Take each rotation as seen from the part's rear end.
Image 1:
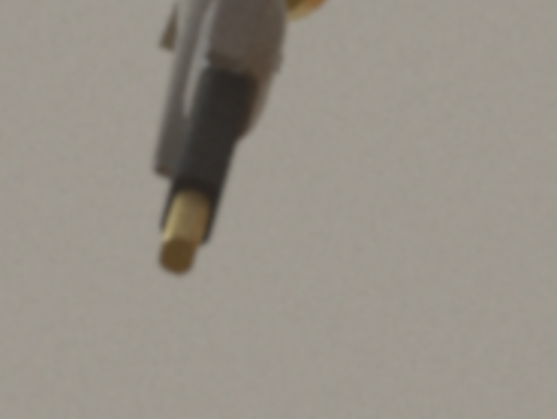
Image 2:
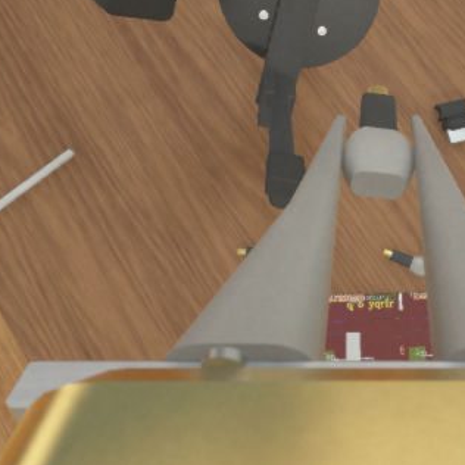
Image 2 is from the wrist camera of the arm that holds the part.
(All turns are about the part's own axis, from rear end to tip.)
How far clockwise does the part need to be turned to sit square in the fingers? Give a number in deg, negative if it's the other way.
-8
